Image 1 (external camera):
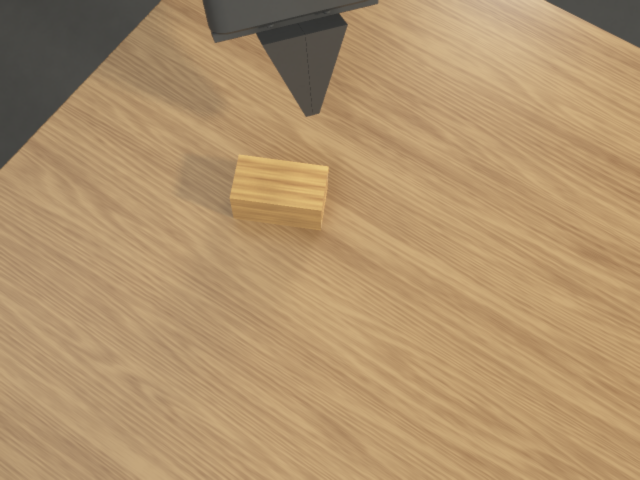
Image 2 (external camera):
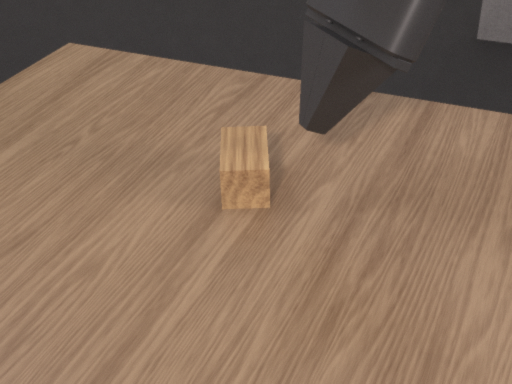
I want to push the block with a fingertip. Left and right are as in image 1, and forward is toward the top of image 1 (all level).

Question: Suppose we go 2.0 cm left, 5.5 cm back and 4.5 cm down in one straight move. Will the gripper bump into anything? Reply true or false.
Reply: true
